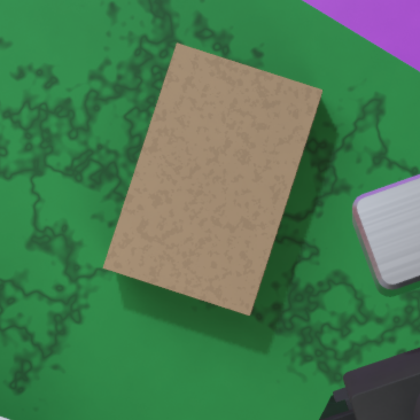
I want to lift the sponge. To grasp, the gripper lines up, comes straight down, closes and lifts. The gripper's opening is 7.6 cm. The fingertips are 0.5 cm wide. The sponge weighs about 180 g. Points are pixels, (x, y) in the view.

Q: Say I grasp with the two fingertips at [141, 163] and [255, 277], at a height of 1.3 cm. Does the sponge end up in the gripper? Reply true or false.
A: false
